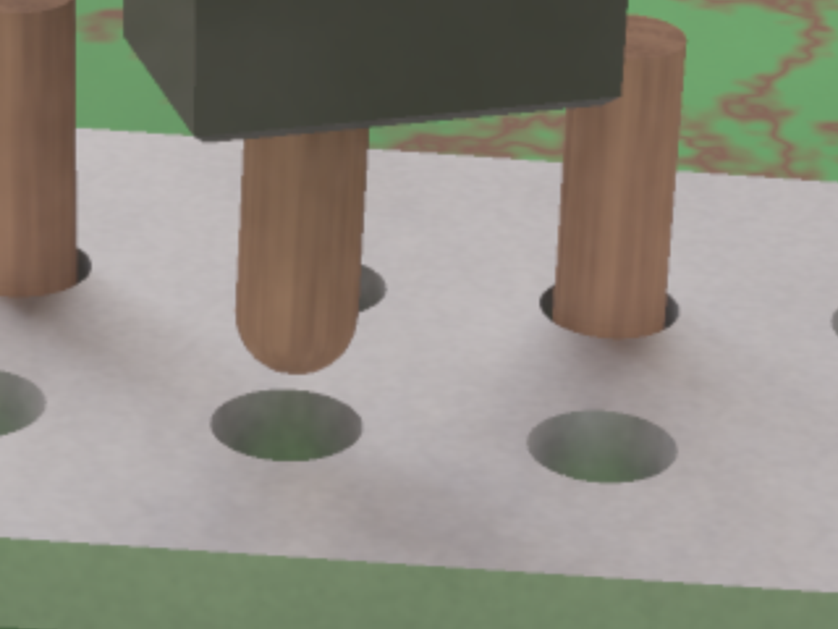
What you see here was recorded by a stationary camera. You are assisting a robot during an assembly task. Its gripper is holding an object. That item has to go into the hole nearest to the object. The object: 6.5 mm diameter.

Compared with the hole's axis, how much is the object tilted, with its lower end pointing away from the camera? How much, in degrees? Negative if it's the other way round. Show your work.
Lower end at (293, 370)
10 mm back along its center line: (303, 191)
If it were straight, that would be at (297, 201)
The difference has a component of 11.8 px away from the camera
At about 8.05 px/mm, that's 11.8 / 8.05 = 1.5 mm
Its top leans asin(1.5 / 10) = 9° that way, so its lower end points toward the camera
So: -9

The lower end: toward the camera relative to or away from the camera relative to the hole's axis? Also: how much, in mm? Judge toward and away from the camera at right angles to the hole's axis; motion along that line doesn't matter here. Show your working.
Lower end at (293, 370), hole at (286, 424)
Gap along the axis ≈ 3.4 mm
Pushed straight in, it lands at (292, 426)
Its miss has a component of 1.3 px toward the camera
Scale that way ≈ 8.8 px/mm
Offset = 1.3 / 8.8 = 0.1 mm
So: Toward, 0.1 mm
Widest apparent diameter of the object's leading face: 56 px
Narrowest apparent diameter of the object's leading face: 18 px
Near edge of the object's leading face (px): (293, 379)
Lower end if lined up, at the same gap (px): (288, 369)
